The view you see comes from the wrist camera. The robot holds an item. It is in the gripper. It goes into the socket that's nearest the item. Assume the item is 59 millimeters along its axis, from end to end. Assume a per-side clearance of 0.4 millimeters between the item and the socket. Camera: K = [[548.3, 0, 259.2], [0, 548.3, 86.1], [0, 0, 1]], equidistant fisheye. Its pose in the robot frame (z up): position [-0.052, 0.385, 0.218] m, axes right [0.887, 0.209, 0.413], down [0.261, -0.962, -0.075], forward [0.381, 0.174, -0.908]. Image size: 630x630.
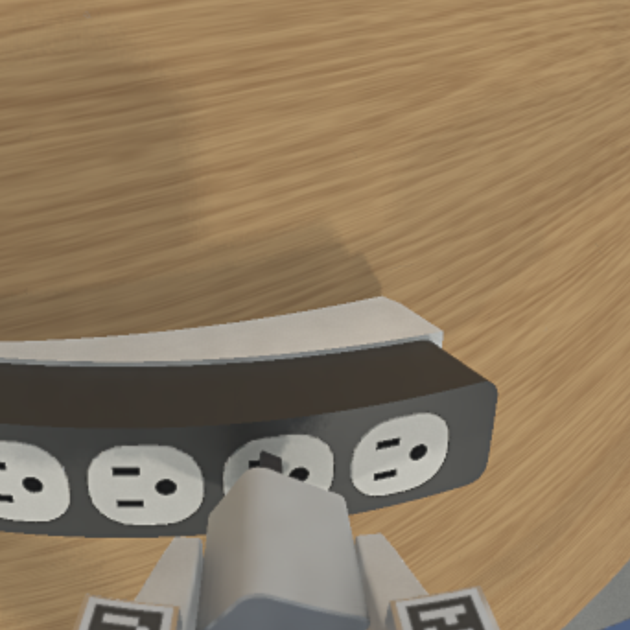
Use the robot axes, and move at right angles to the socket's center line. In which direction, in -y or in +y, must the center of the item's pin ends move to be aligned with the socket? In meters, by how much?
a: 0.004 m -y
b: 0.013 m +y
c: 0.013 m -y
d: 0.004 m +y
a
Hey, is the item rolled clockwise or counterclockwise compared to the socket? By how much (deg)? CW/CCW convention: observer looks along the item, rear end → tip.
clockwise, 29.4 degrees
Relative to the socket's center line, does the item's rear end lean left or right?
left
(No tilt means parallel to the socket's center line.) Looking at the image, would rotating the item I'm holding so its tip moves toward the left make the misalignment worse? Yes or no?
No
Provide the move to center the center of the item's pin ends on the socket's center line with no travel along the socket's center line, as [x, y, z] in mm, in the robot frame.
[3.2, -3.8, 0.5]
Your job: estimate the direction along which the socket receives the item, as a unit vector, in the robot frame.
[0.23, 0.05, -0.97]
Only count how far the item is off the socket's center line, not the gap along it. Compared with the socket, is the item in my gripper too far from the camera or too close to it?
It's too close to the camera.
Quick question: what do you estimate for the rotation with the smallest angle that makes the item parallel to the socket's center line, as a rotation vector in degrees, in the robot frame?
[-7, 10, -1]
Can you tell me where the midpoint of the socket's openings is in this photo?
[279, 477]
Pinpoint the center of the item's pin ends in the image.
[275, 475]
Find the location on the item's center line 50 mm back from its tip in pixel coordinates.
[280, 607]
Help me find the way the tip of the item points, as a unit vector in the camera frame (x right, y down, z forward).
[0.00, 0.00, 1.00]
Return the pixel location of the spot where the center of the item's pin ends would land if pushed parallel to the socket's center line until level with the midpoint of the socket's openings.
[272, 467]
